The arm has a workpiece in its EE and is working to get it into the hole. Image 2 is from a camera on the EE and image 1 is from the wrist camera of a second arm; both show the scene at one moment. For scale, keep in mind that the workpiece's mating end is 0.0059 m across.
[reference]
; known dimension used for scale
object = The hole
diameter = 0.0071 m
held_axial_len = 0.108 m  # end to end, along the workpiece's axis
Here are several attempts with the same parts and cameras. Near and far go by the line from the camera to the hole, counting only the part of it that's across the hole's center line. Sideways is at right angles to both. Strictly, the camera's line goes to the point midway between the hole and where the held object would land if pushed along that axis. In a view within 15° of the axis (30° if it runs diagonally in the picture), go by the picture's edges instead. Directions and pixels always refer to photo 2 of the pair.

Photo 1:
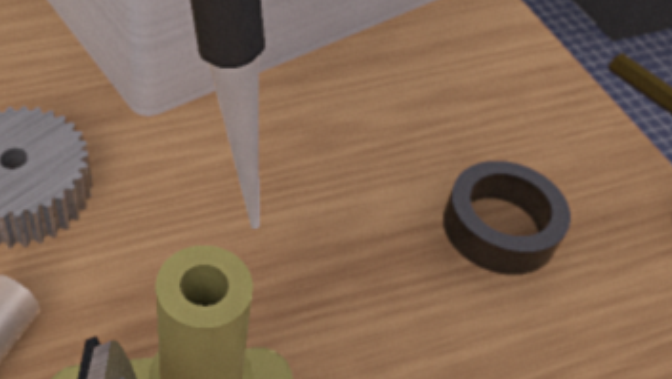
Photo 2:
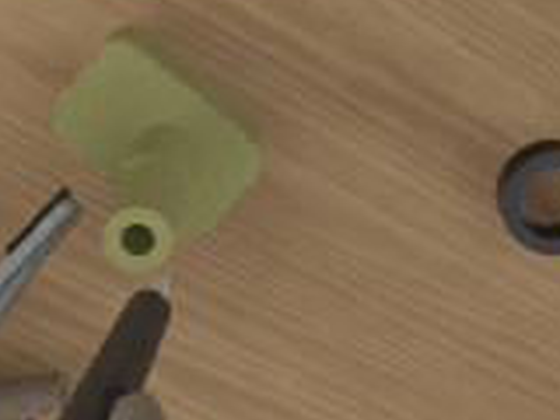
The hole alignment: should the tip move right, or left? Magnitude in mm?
Left, 7 mm

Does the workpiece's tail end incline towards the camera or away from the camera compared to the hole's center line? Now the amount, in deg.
Towards, 12°

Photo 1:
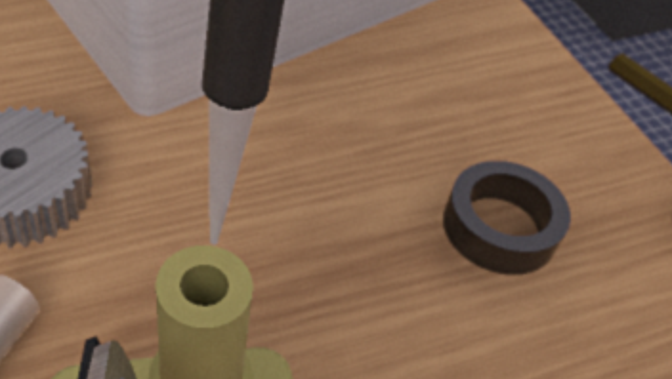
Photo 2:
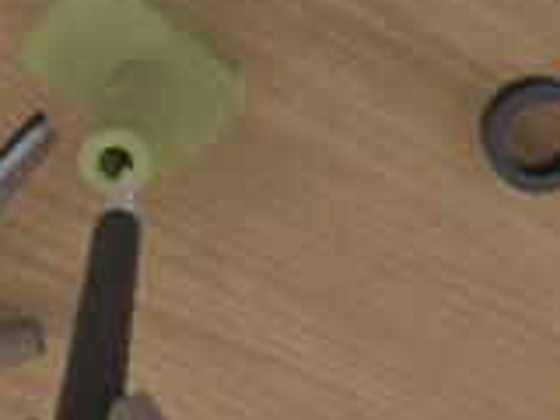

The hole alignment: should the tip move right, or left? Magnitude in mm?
Left, 2 mm

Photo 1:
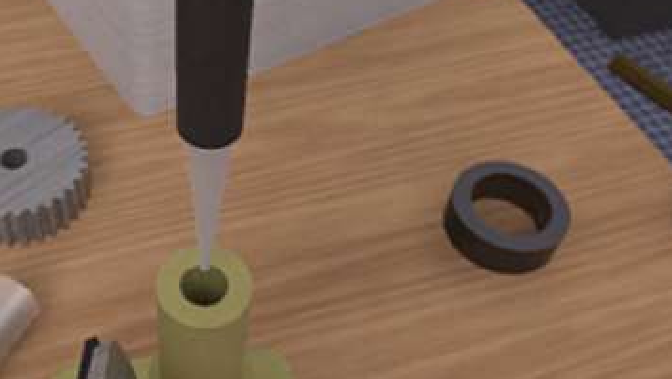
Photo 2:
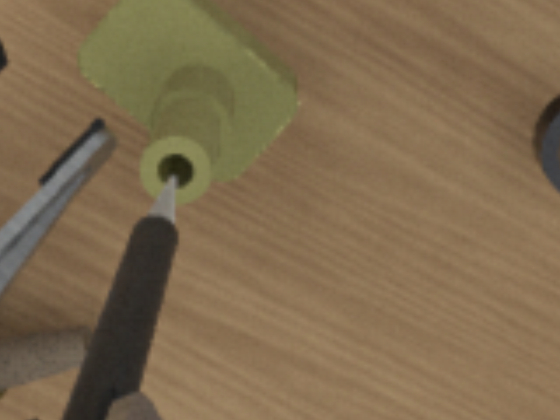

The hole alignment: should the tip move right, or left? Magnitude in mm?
0 mm

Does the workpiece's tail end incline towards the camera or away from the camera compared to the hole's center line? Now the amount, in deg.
0°

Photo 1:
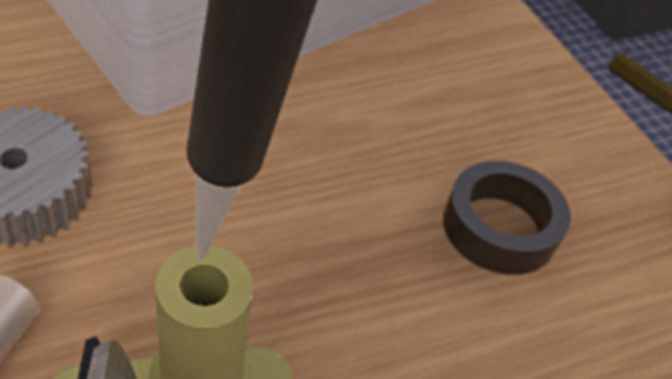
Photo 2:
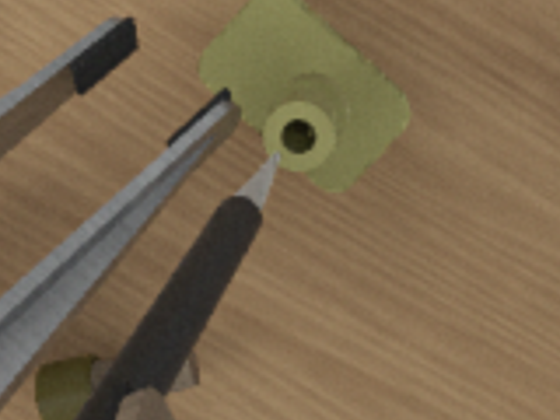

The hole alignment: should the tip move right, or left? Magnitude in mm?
Right, 3 mm

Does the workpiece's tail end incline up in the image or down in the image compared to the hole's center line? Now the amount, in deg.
Down, 12°

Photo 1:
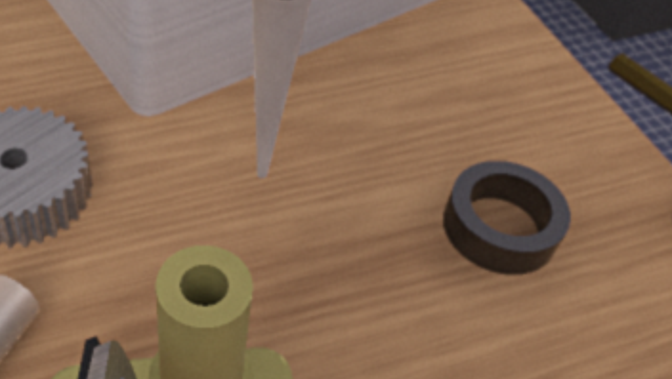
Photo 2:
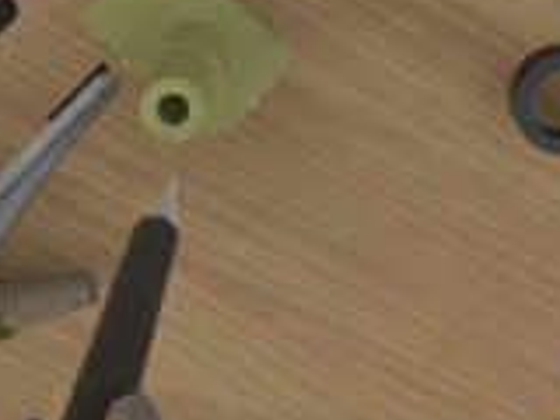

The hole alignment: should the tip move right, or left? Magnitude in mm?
Left, 5 mm

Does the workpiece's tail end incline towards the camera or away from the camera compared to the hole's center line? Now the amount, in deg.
0°

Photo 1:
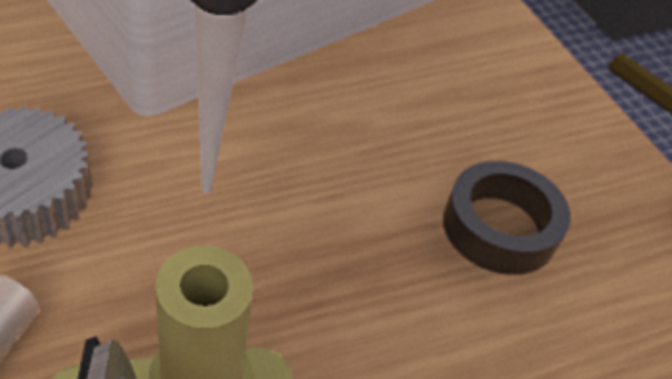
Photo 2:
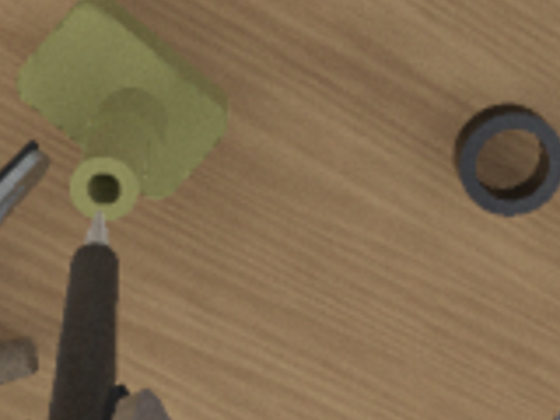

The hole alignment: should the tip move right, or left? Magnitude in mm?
Left, 1 mm

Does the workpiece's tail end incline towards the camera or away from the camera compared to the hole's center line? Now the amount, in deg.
Towards, 5°
